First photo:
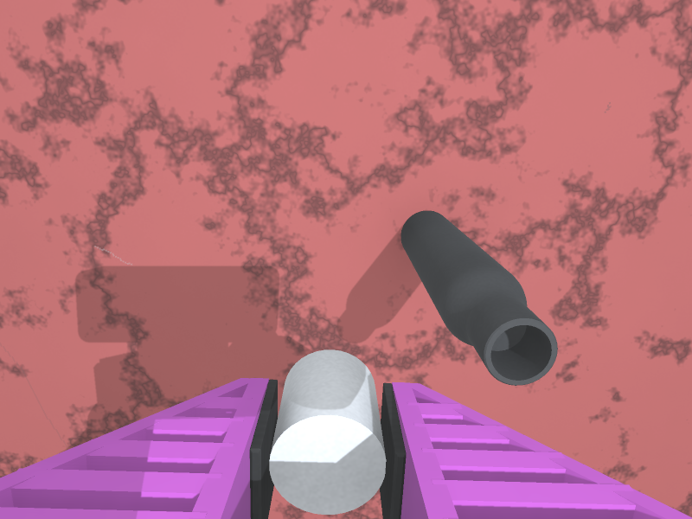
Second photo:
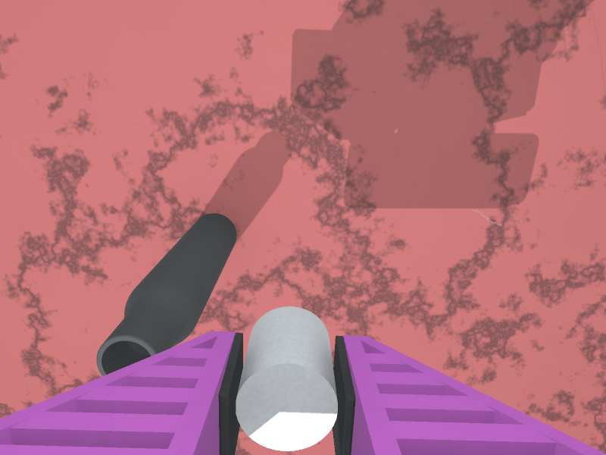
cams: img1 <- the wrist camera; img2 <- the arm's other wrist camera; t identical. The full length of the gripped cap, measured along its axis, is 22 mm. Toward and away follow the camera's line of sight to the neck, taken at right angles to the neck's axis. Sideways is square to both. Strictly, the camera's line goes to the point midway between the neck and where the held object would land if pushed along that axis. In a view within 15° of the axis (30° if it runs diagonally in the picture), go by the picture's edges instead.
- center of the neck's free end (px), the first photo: (521,353)
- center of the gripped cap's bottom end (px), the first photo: (329,390)
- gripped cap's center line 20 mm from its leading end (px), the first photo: (328,458)
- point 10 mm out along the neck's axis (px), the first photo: (541,378)
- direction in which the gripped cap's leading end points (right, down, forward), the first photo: [-0.01, -0.26, 0.97]
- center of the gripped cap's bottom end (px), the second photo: (289,342)
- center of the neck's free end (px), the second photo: (127,363)
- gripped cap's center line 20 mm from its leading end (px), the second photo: (287,401)
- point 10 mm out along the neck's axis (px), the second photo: (108,391)
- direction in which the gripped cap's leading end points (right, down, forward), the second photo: [0.00, -0.26, 0.97]
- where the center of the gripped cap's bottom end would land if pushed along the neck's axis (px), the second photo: (289,337)
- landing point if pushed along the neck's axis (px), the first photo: (330,384)

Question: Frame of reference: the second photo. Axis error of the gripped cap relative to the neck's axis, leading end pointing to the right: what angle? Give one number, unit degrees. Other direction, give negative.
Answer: 0

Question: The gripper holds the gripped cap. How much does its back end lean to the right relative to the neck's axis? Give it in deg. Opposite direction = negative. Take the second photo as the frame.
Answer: 0

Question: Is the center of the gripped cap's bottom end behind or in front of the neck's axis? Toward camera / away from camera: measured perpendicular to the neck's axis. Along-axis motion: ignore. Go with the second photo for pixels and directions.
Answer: in front

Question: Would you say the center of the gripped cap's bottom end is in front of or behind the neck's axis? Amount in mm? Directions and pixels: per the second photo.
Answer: in front, 20.1 mm
